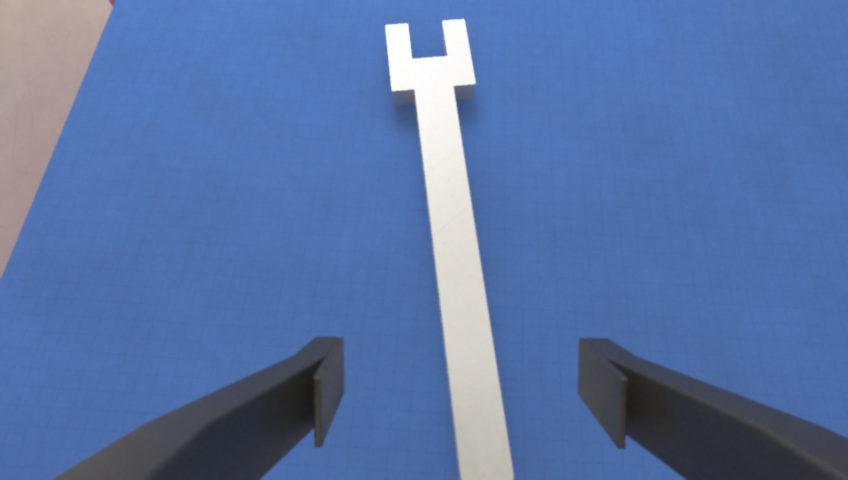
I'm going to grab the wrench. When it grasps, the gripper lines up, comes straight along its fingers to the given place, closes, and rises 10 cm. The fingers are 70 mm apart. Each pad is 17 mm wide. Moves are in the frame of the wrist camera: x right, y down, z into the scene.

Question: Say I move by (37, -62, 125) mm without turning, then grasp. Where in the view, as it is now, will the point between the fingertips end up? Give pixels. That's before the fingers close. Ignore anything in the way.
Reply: (515, 192)

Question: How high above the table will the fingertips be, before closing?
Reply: 6 mm

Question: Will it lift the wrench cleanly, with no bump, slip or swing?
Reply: No.
